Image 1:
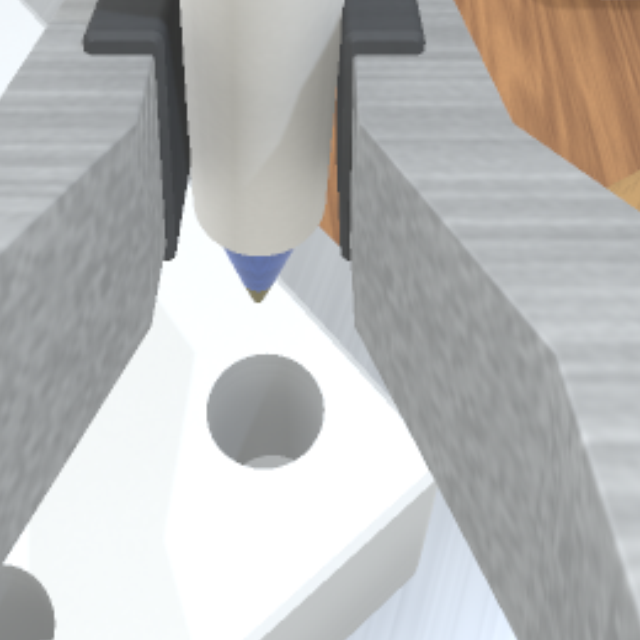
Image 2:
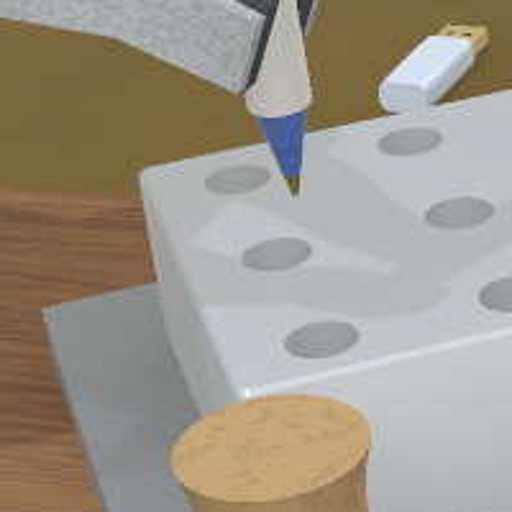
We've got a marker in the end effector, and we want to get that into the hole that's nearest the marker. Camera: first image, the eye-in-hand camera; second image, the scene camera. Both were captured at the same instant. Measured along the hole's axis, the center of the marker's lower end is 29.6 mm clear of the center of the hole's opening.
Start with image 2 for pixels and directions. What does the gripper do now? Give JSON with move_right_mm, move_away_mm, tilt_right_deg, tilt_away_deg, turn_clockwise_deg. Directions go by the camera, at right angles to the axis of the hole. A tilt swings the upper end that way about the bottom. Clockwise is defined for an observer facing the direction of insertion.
{"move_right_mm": 0.7, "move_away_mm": -0.4, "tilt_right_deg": 1, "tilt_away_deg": 2, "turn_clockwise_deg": 0}
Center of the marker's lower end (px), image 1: (258, 297)
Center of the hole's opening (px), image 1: (265, 409)
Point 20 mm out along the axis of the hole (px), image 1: (260, 333)
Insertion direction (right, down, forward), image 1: [0.00, 0.65, 0.76]
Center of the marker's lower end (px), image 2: (295, 194)
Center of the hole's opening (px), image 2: (321, 339)
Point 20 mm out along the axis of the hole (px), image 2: (306, 242)
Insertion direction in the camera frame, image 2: [0.08, 0.88, 0.48]
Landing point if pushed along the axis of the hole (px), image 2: (317, 339)
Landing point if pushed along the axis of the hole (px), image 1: (265, 416)
